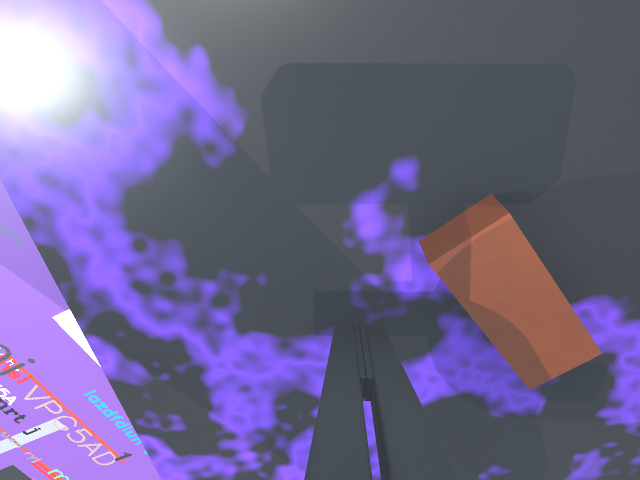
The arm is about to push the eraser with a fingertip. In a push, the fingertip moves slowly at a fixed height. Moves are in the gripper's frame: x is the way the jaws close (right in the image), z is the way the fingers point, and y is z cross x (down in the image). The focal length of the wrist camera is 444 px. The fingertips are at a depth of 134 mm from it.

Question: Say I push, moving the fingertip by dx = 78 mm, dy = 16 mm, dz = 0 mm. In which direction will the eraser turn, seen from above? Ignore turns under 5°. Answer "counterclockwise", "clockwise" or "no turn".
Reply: counterclockwise

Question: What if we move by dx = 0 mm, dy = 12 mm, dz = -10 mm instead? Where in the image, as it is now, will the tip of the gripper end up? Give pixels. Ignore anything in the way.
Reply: (358, 388)

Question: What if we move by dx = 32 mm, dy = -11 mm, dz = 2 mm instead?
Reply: (468, 302)

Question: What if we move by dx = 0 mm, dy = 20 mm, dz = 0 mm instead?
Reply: (354, 383)

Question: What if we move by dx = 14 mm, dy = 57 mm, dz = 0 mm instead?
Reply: (389, 459)
